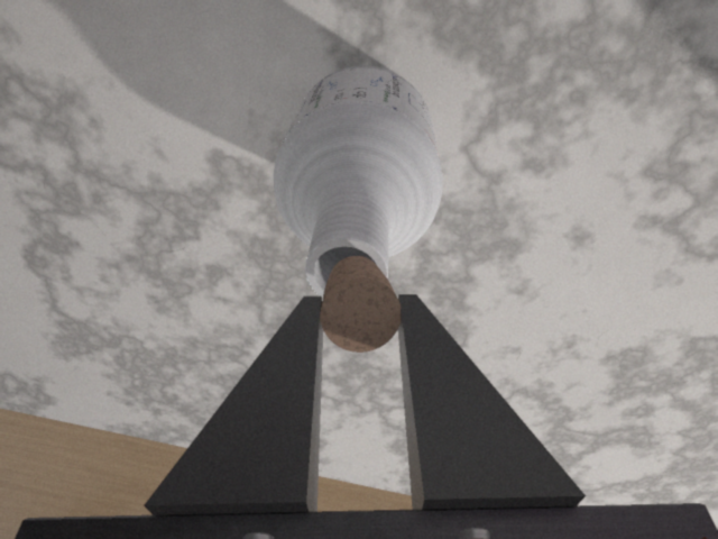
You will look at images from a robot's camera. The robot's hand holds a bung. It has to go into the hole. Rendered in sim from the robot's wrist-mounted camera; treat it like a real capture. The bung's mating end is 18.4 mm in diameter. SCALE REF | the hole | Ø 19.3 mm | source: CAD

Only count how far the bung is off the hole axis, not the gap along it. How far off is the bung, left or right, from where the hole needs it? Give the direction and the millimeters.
3 mm right

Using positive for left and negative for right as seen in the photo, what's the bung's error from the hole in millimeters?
-3 mm

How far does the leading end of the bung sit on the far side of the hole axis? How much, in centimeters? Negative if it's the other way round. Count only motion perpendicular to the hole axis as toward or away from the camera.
0.0

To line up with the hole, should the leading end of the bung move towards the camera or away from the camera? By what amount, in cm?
0.0 cm

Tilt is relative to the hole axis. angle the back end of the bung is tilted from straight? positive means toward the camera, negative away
+19°
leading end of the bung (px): (355,281)
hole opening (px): (346,273)
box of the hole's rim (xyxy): [313, 246, 378, 298]
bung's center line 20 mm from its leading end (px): (360,309)
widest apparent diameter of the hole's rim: 65 px
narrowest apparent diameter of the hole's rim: 51 px
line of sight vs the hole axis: 38 degrees
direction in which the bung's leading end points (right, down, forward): [-0.06, -0.31, 0.95]
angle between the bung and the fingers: 27 degrees
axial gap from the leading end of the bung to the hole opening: 0.4 cm
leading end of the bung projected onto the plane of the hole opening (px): (356,273)
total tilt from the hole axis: 20 degrees
